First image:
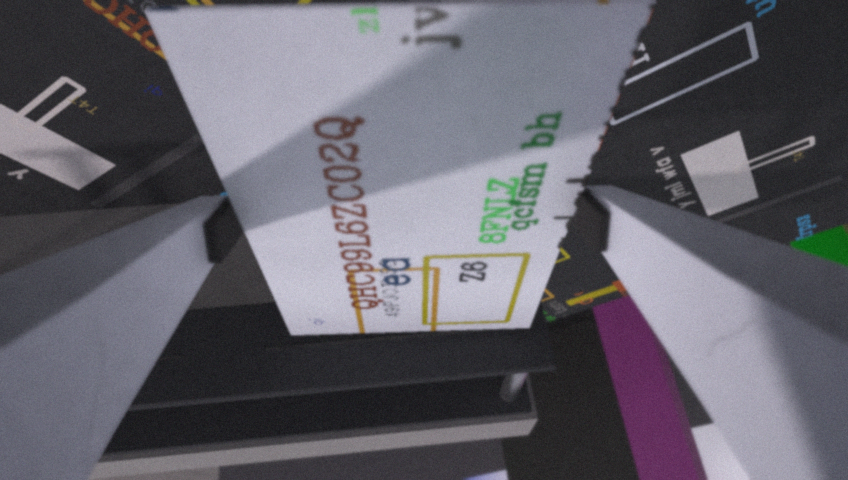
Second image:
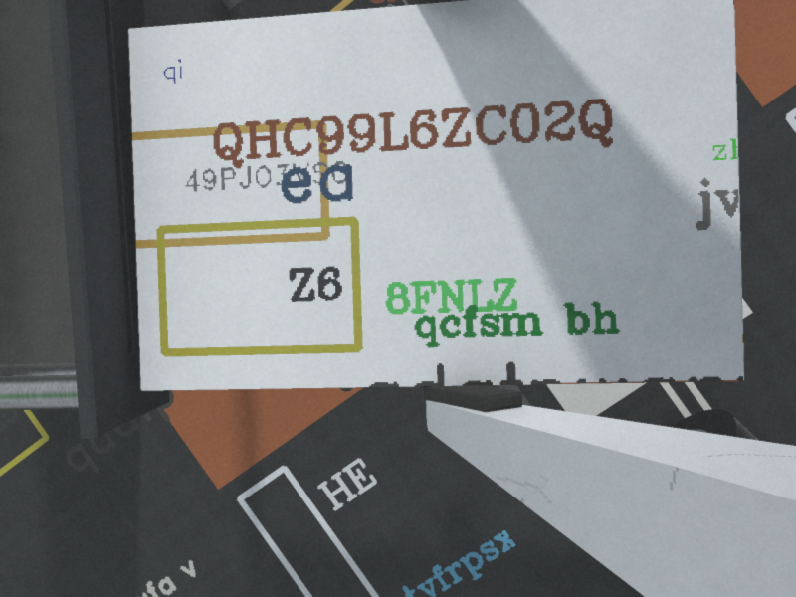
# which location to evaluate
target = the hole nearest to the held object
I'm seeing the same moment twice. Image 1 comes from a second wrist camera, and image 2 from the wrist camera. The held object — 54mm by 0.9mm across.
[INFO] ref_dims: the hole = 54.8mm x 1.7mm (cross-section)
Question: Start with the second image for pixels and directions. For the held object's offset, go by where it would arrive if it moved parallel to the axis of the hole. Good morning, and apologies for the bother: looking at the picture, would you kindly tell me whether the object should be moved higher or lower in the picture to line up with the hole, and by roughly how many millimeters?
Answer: Higher, by 6 mm
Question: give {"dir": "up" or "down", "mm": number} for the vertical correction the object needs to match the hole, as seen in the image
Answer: {"dir": "up", "mm": 6}
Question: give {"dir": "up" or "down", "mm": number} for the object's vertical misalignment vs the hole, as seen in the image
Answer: {"dir": "down", "mm": 6}
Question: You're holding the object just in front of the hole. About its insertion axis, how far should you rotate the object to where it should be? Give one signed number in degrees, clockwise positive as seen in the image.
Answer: -4°
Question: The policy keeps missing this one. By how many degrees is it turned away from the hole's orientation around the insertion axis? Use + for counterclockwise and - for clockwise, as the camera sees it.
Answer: -4°
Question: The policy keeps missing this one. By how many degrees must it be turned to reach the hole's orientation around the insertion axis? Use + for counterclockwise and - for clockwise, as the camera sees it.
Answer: 4°
